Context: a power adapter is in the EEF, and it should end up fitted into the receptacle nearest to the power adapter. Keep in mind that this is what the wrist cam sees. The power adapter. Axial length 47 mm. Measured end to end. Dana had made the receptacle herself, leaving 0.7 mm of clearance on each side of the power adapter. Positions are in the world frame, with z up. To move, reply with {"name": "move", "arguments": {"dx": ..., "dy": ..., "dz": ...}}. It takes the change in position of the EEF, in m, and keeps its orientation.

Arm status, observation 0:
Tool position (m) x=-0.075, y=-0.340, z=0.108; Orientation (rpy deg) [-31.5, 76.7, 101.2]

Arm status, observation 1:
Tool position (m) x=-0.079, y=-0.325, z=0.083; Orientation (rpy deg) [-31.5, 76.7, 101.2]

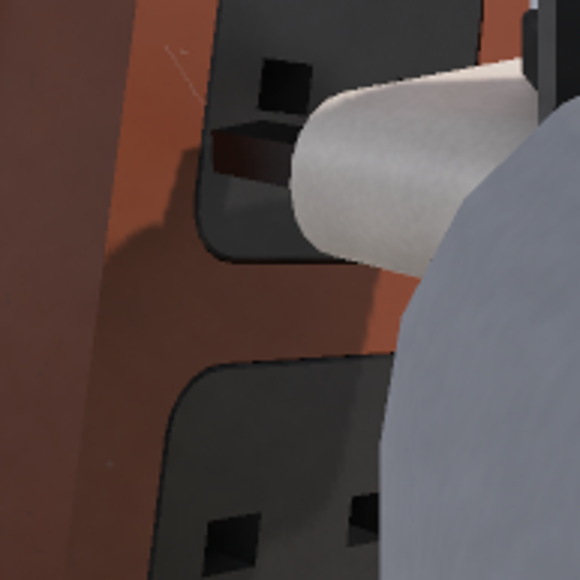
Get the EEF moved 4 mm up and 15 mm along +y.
{"name": "move", "arguments": {"dx": 0.000, "dy": 0.015, "dz": 0.004}}
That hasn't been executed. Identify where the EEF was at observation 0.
x=-0.075, y=-0.340, z=0.108
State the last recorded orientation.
[-31.5, 76.7, 101.2]
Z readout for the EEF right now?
0.083
